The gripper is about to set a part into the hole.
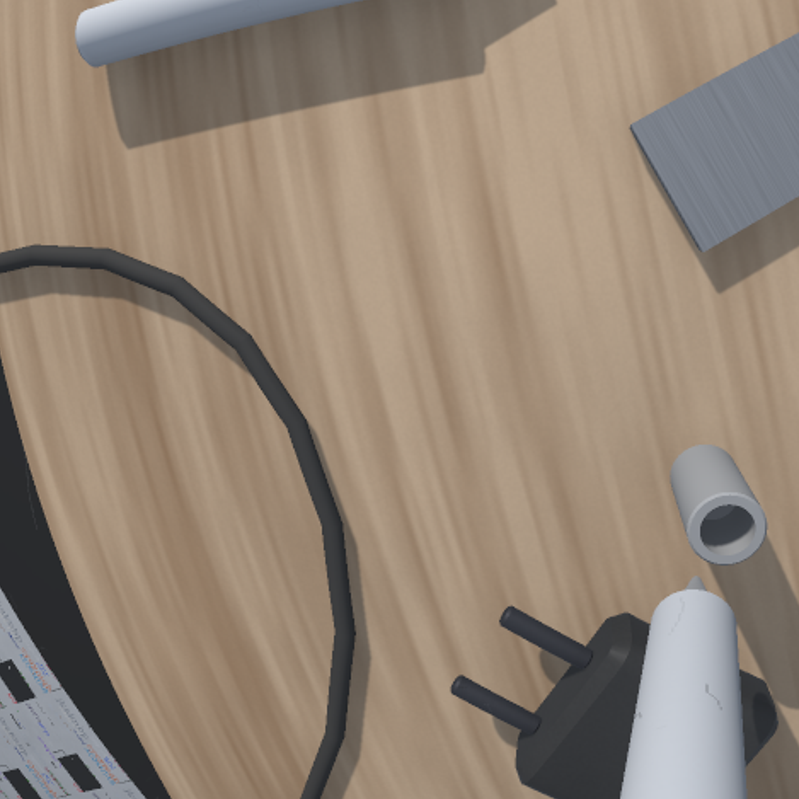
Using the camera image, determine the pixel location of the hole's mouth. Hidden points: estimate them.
(727, 530)
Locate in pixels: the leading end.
(696, 580)
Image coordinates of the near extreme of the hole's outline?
(719, 506)
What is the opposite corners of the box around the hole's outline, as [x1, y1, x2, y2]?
[699, 504, 755, 555]
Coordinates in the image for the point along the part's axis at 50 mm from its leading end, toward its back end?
(685, 770)
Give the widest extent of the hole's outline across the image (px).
56 px
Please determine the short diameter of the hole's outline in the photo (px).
50 px
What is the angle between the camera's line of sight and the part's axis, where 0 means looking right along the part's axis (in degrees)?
23°
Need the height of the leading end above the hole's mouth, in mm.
3.5 mm
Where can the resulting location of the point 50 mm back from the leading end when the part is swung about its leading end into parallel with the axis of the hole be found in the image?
(763, 786)
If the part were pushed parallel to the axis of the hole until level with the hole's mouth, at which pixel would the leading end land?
(693, 571)
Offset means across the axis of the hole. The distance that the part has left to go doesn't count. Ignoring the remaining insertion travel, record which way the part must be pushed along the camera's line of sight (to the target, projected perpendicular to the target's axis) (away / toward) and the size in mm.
Toward, 4.8 mm
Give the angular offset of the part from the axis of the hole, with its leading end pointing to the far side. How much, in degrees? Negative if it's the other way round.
6
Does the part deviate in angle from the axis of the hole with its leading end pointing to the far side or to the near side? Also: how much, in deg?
far side, 6°
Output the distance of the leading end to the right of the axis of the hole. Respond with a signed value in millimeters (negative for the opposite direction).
-7.2
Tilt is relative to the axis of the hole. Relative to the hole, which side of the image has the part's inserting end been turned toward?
Right
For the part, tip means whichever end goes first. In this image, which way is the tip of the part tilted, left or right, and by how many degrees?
Right, 7 degrees
